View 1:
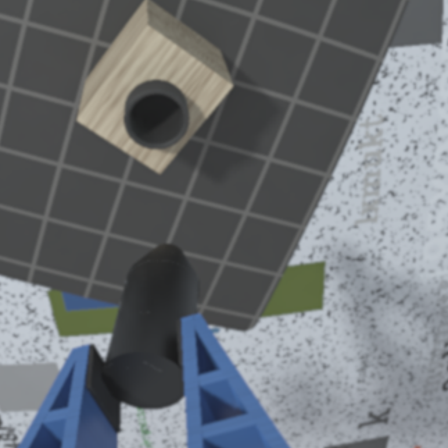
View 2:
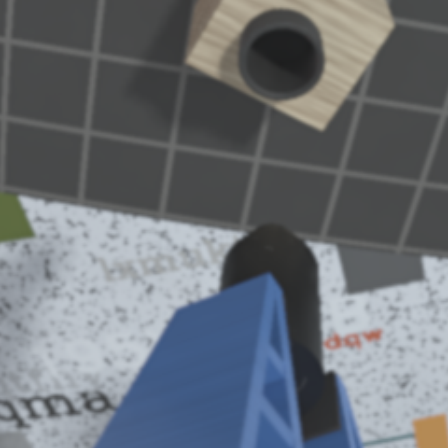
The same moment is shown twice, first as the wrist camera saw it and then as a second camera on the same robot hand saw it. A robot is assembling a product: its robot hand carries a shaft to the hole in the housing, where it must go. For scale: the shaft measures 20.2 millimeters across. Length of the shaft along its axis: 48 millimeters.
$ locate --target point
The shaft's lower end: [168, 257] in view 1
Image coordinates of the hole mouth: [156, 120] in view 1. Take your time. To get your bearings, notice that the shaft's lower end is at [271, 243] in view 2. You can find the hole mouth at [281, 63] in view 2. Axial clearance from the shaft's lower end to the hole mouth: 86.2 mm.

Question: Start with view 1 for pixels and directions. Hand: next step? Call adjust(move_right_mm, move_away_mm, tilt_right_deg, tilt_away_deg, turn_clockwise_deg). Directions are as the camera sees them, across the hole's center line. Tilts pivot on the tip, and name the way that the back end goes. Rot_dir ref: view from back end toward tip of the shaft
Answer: adjust(-1.1, -4.8, 8, -1, 0)
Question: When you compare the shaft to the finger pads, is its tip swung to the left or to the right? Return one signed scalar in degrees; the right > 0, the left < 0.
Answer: 8.2
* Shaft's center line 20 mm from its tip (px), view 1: [159, 302]
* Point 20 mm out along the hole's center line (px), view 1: [157, 142]
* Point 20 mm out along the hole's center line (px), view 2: [283, 93]
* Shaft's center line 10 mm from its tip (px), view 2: [270, 266]
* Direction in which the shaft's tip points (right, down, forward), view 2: [0.04, -0.30, 0.95]
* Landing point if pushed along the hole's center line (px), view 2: [266, 68]
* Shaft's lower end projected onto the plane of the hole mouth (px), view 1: [160, 131]
